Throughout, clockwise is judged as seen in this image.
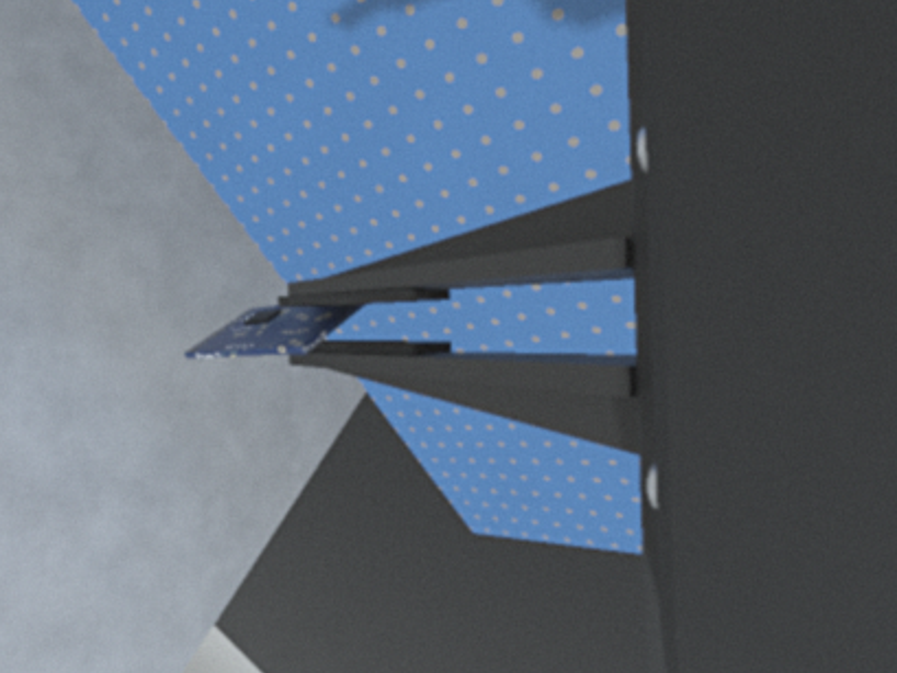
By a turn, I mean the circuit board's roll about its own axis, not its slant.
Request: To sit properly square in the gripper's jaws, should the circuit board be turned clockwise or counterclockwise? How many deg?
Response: 27.1° clockwise
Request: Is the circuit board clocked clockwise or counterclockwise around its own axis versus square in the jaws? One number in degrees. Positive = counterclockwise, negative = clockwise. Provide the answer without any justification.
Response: 27.1
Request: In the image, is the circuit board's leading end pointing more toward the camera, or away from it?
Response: Away
